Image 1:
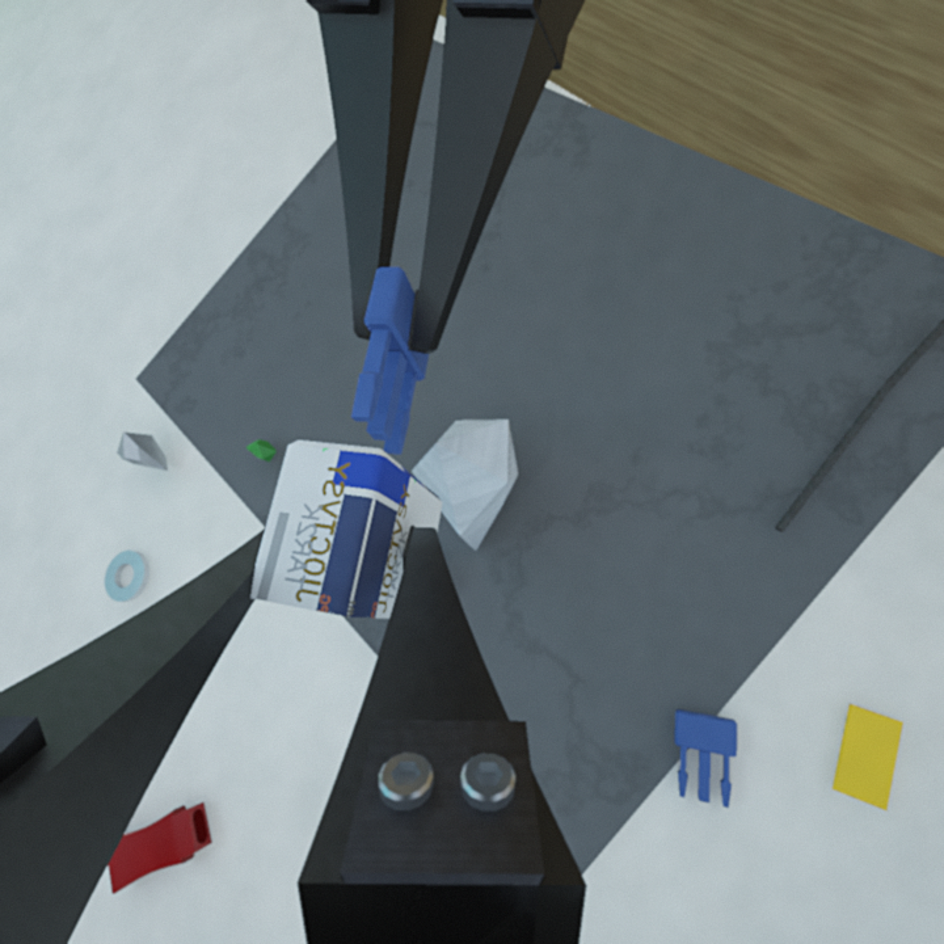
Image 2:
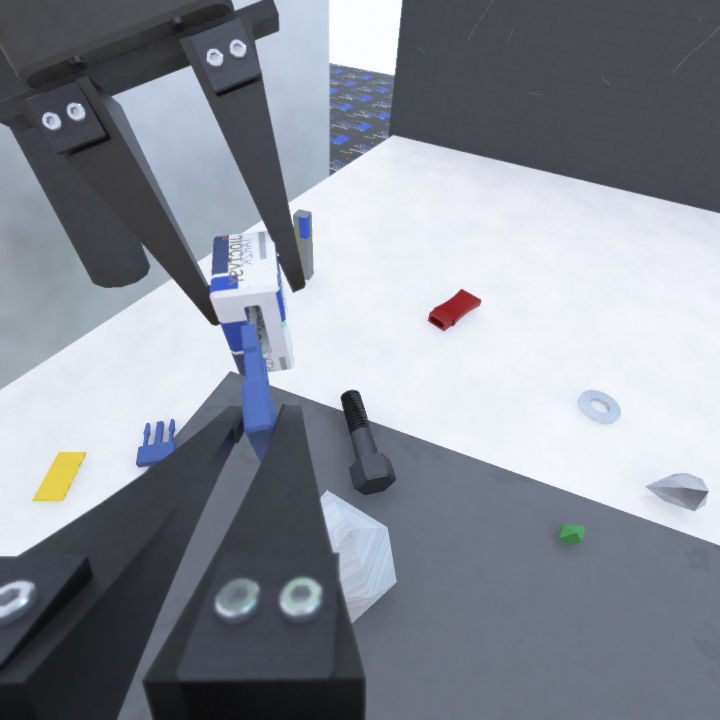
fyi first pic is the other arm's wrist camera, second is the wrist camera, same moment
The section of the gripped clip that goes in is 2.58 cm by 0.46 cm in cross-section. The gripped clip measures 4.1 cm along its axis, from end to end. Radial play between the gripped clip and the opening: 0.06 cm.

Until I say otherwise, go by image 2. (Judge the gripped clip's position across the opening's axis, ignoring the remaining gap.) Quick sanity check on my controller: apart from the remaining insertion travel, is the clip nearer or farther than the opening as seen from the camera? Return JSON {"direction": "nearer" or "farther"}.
{"direction": "nearer"}

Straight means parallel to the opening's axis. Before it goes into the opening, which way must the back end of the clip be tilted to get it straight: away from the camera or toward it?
The back end must be tilted 3.6° toward the camera.

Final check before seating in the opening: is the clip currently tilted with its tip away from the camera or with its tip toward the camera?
It is tilted with its tip 3.6° toward the camera.

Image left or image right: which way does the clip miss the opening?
Image left

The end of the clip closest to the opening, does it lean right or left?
It leans left.

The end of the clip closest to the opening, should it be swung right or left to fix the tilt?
It should be swung right.

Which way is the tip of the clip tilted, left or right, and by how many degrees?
Left, 3.1 degrees
